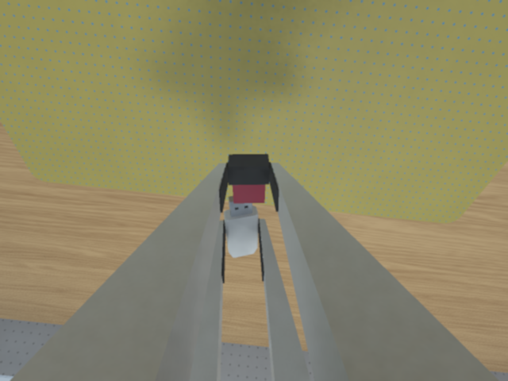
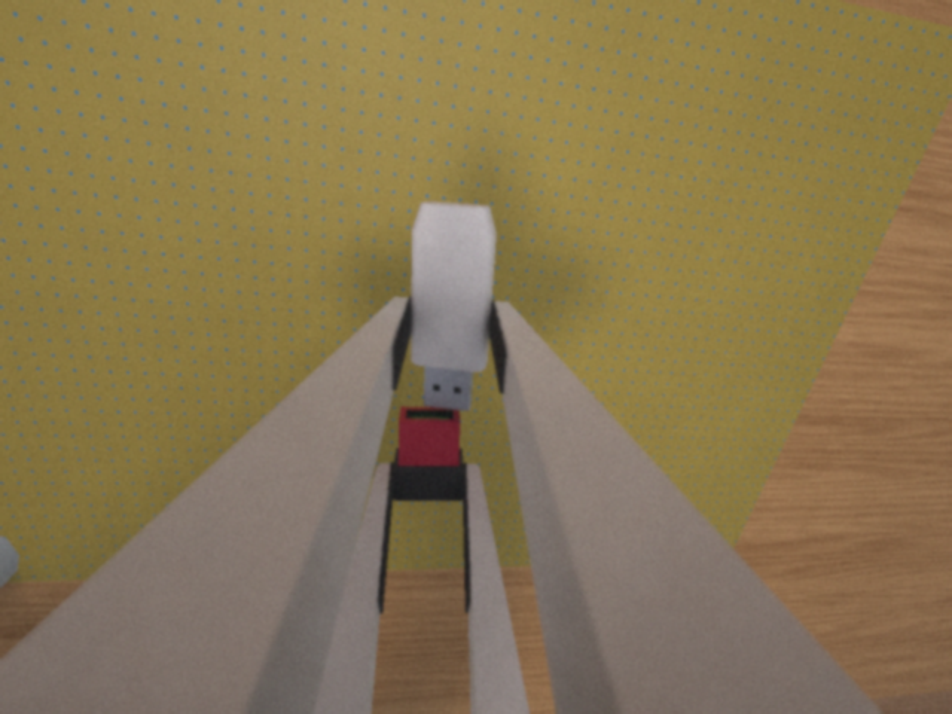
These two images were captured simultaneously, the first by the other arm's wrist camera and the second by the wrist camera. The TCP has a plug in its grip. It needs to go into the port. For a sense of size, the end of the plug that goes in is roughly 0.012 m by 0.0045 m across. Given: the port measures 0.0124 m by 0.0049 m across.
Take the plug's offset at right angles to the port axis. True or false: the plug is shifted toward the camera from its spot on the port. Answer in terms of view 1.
False
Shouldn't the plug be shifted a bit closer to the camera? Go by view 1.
Yes
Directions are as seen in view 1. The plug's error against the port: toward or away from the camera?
Away
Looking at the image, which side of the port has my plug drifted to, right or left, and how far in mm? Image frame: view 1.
Left, 4.6 mm
